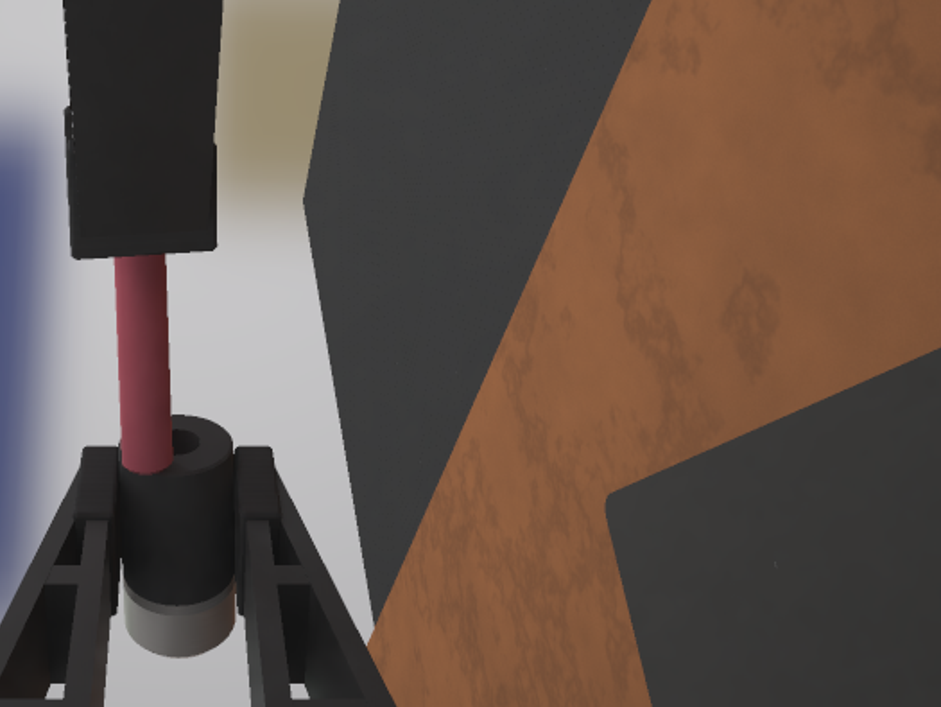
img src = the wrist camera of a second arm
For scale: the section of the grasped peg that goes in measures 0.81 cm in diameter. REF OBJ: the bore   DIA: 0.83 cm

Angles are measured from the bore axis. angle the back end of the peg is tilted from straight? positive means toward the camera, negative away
-3.9°
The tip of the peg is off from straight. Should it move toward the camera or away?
away
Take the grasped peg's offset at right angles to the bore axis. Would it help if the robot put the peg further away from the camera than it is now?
Yes
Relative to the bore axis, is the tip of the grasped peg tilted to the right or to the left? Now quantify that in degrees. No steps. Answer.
0.4° right
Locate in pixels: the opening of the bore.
(175, 441)
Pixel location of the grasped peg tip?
(147, 464)
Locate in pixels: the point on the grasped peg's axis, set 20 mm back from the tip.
(143, 341)
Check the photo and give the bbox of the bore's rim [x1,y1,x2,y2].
[150, 429, 200, 455]
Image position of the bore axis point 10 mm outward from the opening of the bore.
(174, 385)
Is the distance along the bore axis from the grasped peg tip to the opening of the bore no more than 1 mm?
yes
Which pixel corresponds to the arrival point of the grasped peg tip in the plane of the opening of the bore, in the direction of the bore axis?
(147, 468)
